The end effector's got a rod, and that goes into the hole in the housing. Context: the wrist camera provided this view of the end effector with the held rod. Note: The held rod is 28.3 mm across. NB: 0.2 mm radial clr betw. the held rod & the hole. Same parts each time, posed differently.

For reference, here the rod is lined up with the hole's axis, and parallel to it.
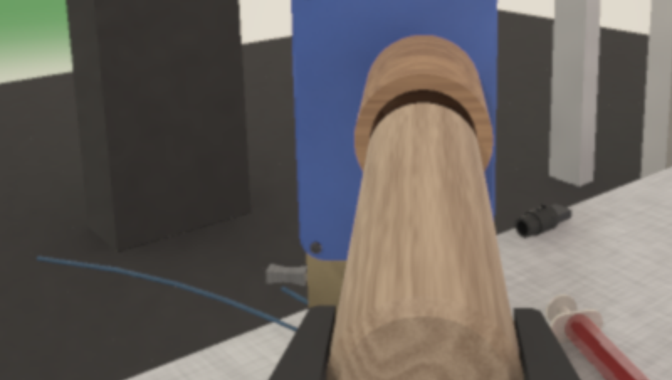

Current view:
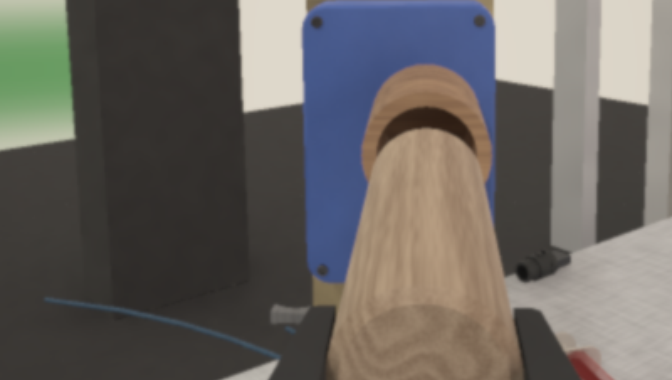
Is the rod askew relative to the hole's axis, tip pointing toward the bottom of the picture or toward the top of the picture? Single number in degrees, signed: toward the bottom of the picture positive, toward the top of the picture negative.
0.0
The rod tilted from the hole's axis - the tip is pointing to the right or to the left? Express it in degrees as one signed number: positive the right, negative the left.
0.5
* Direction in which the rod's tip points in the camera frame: [0.07, -0.15, 0.99]

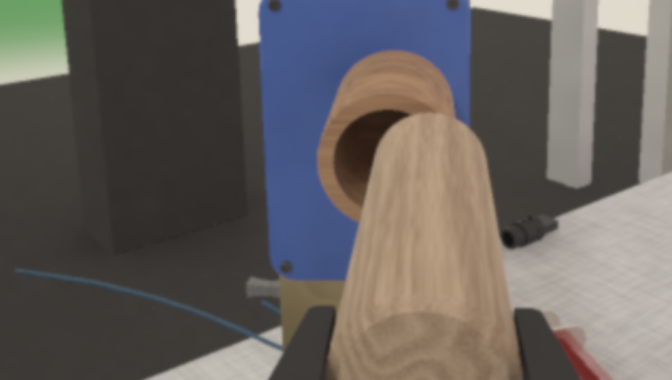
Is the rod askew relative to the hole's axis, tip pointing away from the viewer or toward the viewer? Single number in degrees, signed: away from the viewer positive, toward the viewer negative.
1.7
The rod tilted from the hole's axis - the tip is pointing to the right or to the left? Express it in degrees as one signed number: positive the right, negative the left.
1.1
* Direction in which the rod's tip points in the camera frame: [0.08, -0.20, 0.98]

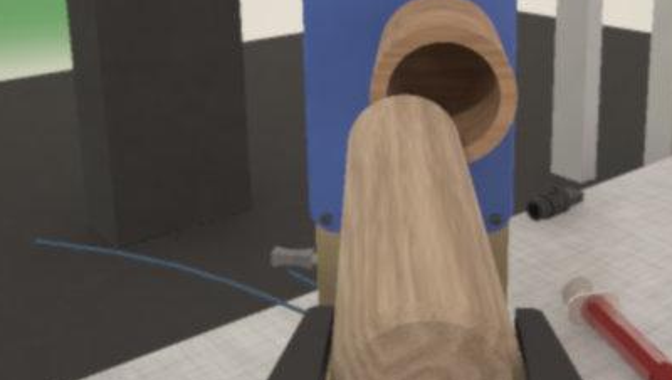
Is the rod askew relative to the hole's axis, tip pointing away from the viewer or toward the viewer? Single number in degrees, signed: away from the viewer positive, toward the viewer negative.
-1.6
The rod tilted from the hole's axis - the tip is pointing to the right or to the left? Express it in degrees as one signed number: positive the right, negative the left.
-3.1
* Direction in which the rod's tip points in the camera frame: [0.00, -0.26, 0.97]

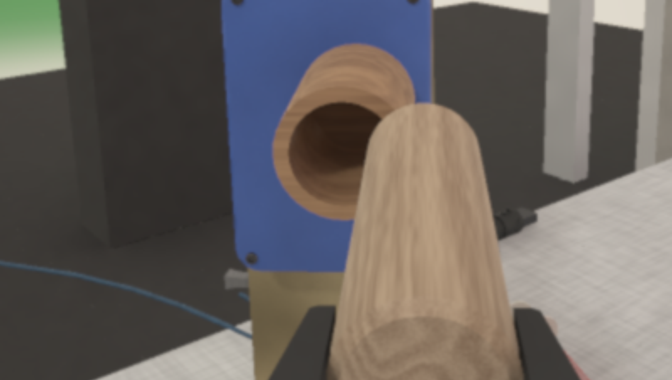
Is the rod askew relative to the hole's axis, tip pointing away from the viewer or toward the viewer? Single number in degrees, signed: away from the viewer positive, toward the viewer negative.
0.3
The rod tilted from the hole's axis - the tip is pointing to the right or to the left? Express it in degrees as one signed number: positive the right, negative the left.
0.0
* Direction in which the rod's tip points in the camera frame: [0.06, -0.24, 0.97]

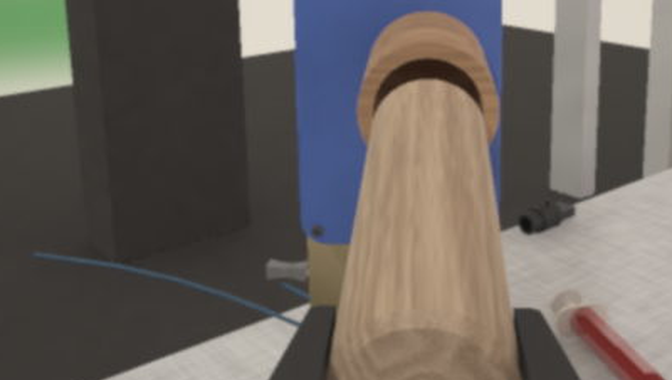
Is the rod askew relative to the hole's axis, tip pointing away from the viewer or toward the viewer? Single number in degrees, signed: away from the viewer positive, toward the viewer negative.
-5.5
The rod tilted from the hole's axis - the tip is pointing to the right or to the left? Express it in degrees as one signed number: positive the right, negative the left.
0.9
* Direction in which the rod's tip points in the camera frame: [0.07, -0.31, 0.95]

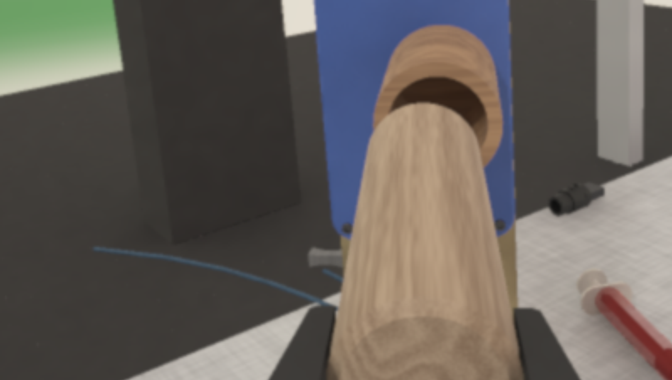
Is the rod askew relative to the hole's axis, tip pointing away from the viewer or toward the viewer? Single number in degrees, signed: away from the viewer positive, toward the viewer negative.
1.2
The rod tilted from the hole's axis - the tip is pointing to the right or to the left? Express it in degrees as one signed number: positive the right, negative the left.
-2.3
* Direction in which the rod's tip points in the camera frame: [0.06, -0.24, 0.97]

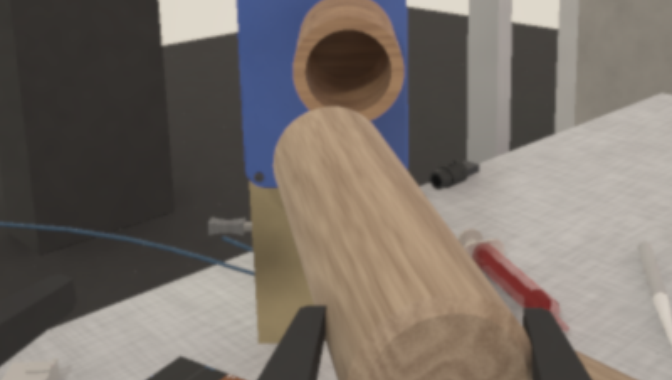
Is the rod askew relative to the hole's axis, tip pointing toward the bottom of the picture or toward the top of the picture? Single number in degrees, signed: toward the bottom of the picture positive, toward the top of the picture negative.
0.2
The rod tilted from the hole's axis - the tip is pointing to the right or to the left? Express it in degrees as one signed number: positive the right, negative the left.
-10.0
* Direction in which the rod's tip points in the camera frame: [-0.21, -0.23, 0.95]
